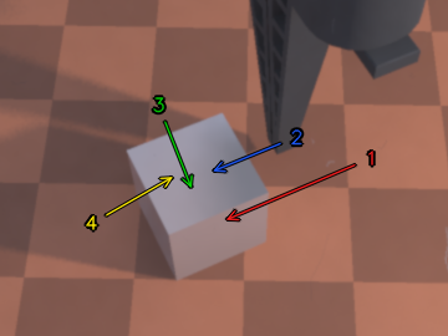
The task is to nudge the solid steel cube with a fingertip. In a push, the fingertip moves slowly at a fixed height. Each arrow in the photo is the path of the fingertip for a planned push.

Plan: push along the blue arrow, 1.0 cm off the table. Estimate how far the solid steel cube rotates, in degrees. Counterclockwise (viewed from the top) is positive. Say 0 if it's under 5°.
11
